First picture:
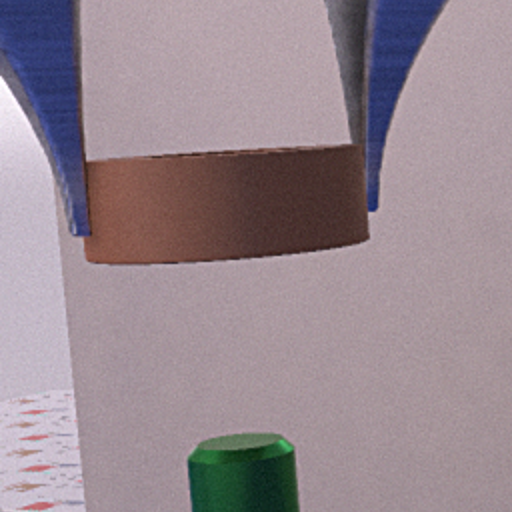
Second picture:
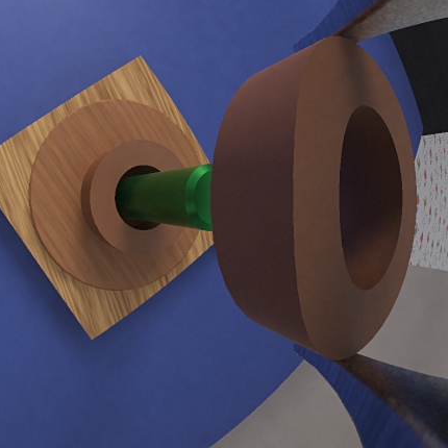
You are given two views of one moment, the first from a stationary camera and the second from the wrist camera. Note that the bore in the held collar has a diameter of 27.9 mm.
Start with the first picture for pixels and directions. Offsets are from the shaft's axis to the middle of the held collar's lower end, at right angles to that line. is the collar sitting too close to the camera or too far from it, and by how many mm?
too close to the camera, 3 mm
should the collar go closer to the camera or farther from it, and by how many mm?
farther from the camera, 3 mm
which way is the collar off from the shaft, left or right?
right
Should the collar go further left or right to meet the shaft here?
left
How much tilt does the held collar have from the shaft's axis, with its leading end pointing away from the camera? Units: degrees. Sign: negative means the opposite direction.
0.3
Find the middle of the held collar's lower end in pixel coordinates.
[230, 249]
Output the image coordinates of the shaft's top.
[240, 441]
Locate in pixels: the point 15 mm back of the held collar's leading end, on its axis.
[223, 165]
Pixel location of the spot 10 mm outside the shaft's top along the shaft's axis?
[235, 387]
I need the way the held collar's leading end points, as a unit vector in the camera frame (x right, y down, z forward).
[0.06, 0.99, 0.12]
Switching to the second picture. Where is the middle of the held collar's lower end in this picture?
[303, 198]
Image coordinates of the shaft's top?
[215, 197]
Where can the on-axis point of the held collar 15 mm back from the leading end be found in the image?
[366, 197]
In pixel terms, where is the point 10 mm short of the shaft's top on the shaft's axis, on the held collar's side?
[236, 197]
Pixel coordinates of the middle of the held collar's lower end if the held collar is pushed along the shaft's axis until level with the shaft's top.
[206, 198]
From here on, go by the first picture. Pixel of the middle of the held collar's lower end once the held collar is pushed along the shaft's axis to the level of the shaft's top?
[247, 443]
